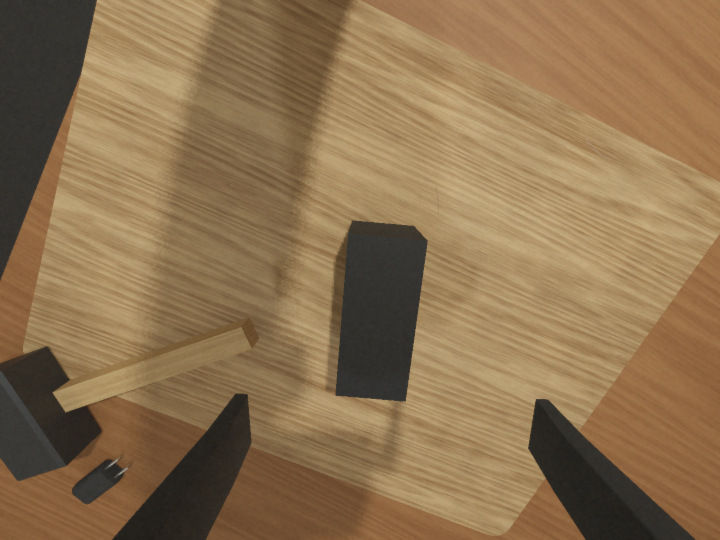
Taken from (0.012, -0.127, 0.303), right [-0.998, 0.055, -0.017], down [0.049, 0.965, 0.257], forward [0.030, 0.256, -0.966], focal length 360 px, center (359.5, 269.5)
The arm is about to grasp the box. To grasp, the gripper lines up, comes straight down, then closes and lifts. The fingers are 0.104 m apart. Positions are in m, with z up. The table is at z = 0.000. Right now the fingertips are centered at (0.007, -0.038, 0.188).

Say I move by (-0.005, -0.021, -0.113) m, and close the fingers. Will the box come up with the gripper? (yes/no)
no

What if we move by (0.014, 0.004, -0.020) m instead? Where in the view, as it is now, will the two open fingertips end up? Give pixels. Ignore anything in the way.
(234, 398) and (477, 402)

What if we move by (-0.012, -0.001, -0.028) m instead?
(295, 374) and (530, 378)
